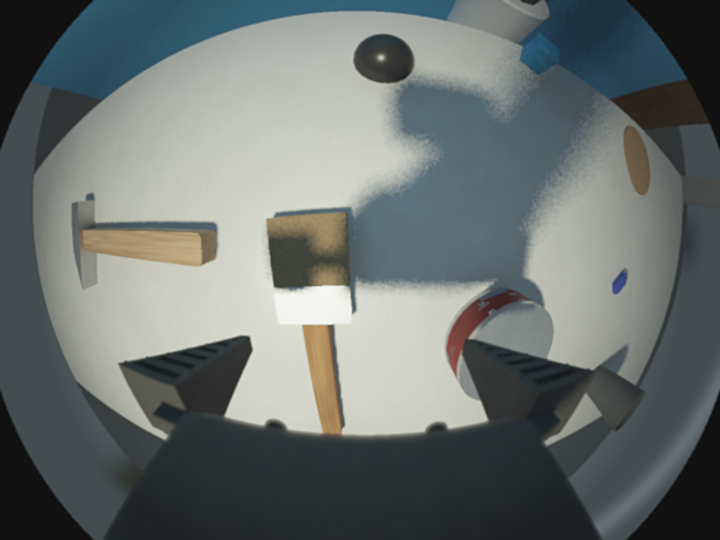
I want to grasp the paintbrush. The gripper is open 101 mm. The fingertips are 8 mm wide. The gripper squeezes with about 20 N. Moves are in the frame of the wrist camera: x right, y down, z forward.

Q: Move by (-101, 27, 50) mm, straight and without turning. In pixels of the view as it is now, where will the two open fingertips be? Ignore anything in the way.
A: (178, 343) and (286, 360)

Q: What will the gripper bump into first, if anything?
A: Nothing

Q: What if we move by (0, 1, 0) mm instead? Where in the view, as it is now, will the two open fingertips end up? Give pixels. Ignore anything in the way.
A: (252, 345) and (462, 349)

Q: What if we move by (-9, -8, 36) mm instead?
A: (263, 312) and (426, 316)

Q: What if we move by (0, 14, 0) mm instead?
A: (255, 370) and (460, 373)

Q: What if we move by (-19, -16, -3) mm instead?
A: (212, 309) and (429, 317)
